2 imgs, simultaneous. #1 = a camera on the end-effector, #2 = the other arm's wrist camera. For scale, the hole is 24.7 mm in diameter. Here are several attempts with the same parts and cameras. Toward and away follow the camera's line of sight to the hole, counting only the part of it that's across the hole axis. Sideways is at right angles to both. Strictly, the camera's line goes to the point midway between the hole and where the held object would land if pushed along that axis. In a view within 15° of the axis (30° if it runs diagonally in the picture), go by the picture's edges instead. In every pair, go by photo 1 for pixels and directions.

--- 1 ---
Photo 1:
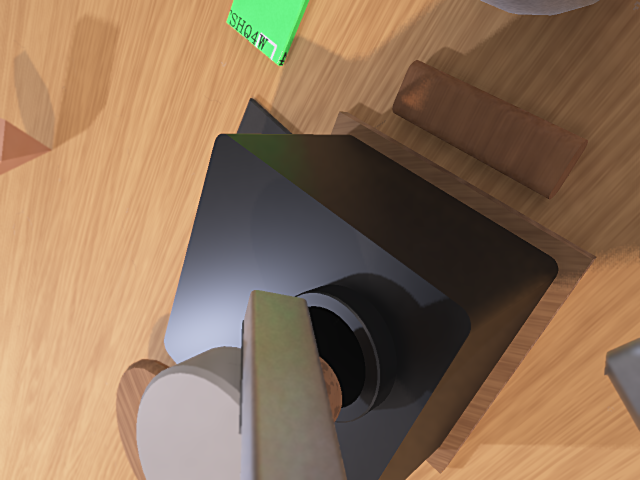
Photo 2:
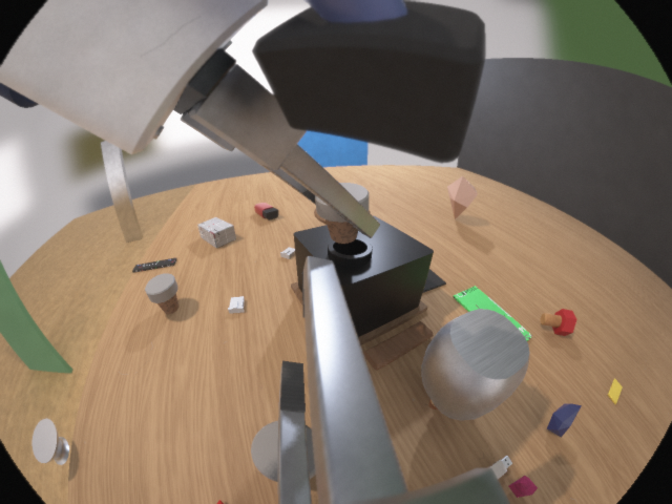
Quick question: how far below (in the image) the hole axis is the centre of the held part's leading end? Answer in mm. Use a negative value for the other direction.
4.6
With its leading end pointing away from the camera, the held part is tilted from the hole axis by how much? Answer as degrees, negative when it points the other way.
8

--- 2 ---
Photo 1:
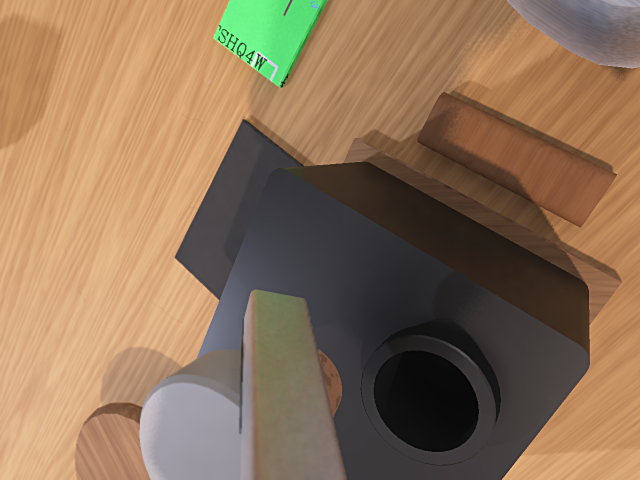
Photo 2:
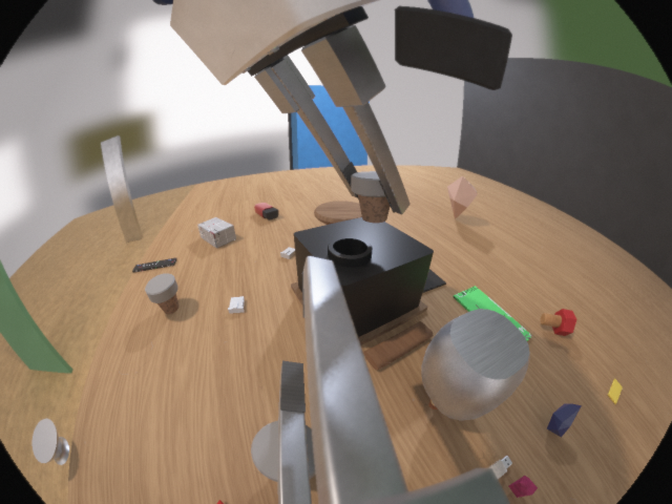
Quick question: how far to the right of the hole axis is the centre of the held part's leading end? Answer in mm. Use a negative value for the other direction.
-22.4
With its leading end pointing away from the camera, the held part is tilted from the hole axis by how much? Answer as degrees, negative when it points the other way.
-3

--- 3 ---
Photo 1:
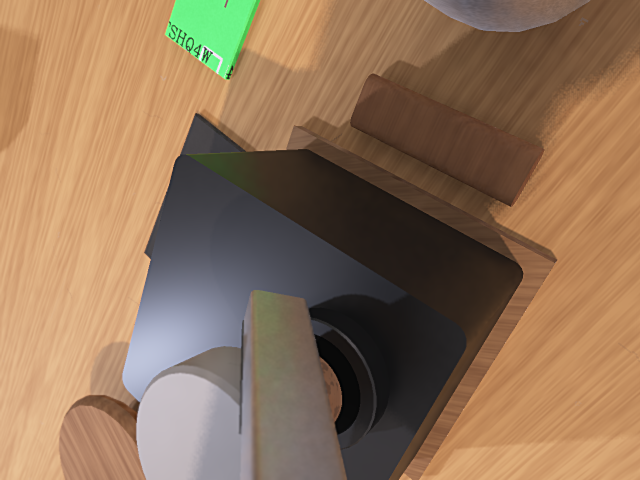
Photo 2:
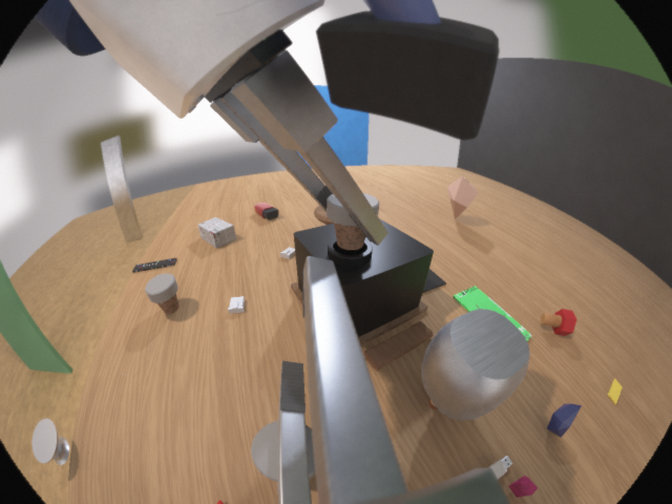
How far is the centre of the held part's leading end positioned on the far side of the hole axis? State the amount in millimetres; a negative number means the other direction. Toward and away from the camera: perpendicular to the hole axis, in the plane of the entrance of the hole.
0.1
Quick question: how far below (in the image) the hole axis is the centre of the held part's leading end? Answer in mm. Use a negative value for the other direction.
0.0
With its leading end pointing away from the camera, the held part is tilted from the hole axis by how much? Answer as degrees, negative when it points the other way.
2

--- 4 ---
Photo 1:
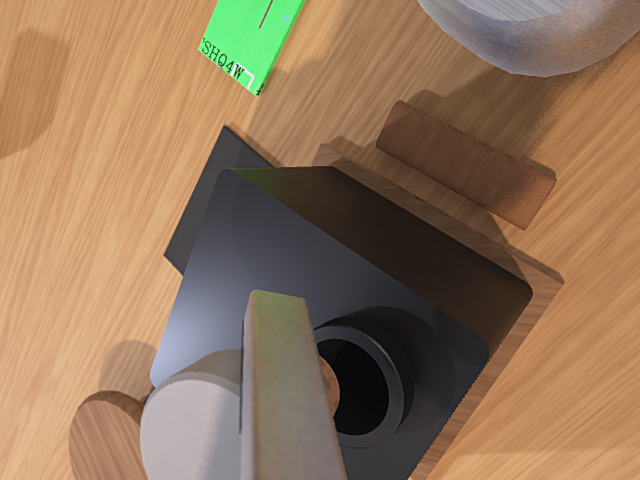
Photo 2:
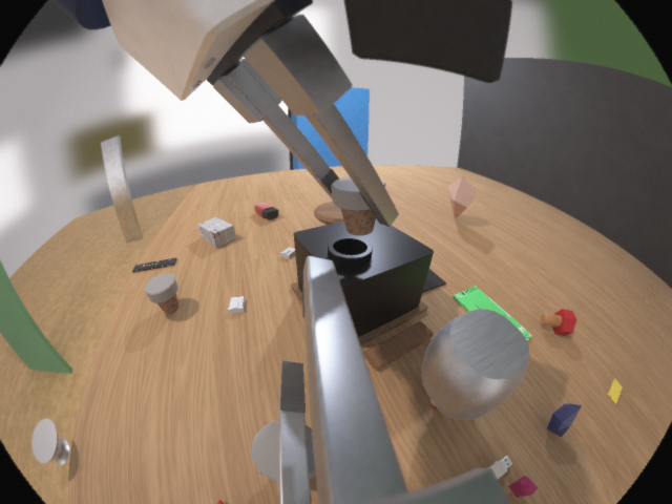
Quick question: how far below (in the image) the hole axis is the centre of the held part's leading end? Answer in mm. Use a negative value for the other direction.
-5.8
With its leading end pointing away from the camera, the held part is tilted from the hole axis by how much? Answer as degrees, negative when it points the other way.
3

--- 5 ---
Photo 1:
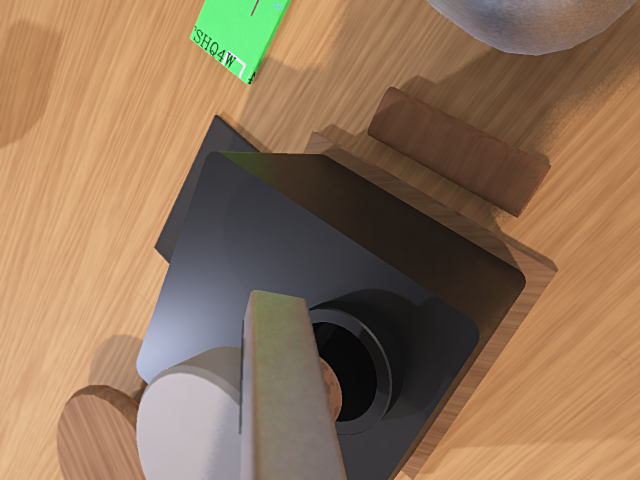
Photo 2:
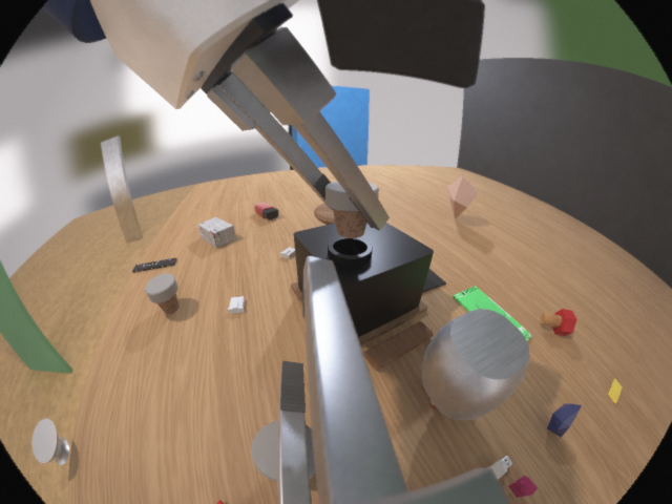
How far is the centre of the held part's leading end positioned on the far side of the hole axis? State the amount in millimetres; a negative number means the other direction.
-0.1
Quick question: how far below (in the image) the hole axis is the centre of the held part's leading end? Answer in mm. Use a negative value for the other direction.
0.1
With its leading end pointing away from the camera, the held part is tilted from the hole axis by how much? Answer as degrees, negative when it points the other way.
-1

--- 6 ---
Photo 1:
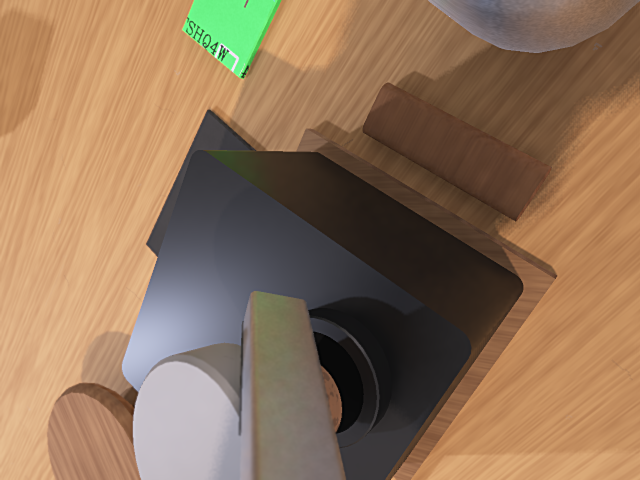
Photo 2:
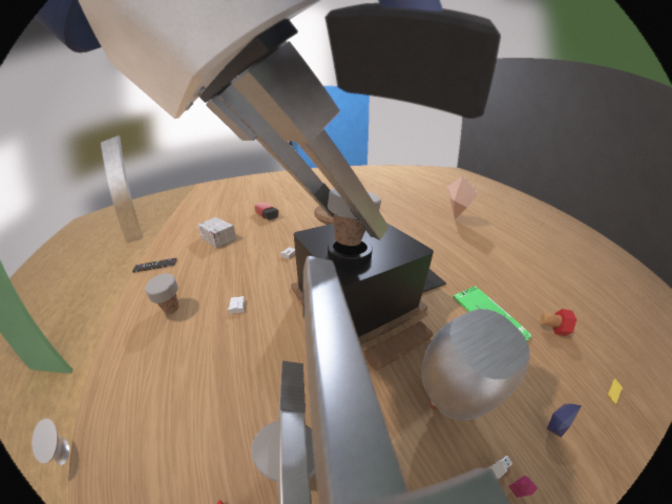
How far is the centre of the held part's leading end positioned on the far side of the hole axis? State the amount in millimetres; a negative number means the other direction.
-0.1
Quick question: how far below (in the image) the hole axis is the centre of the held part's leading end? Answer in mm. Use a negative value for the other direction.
2.0
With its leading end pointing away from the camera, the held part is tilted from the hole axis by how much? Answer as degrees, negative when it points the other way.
-1
